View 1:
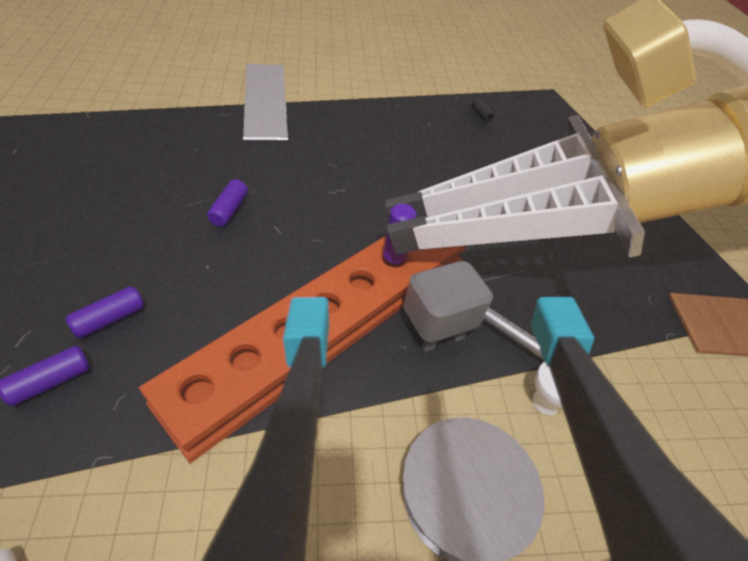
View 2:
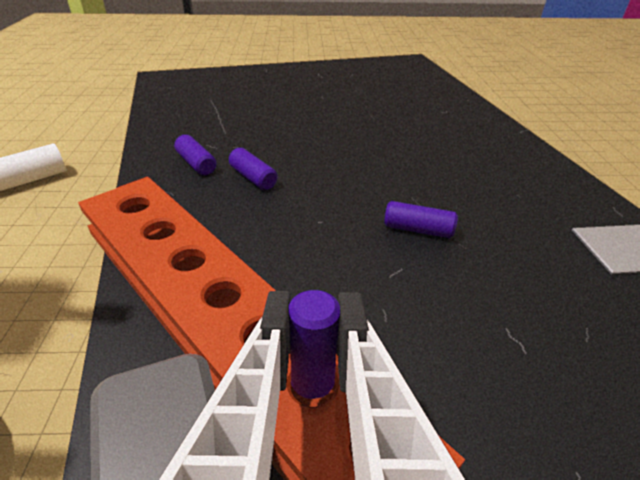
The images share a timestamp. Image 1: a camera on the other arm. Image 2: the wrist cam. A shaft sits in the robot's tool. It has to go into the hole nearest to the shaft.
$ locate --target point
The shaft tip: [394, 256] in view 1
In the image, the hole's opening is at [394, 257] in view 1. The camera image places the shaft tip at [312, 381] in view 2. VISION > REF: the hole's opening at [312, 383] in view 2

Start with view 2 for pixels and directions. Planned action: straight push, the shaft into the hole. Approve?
Yes. It's lined up and straight, so push it straight in.
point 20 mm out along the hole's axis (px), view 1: [398, 235]
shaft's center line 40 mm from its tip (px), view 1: [403, 210]
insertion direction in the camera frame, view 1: [-0.11, 0.66, 0.74]
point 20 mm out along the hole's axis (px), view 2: [313, 348]
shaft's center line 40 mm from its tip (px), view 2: [314, 305]
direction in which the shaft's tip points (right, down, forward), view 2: [-0.02, 0.77, 0.64]
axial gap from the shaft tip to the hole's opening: 1.1 mm
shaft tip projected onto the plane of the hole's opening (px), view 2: [312, 383]
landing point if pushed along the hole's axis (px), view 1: [394, 257]
